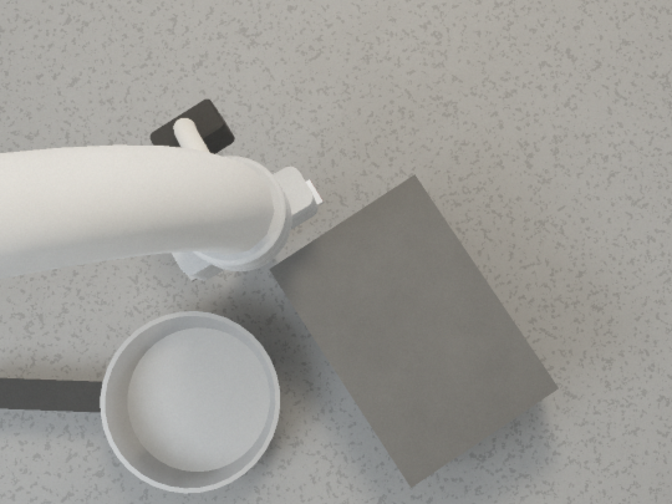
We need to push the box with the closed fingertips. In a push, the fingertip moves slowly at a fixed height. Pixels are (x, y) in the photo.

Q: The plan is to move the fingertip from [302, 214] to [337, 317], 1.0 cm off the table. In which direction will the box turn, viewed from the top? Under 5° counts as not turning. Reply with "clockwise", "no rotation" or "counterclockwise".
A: counterclockwise

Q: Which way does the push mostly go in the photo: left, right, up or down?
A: down
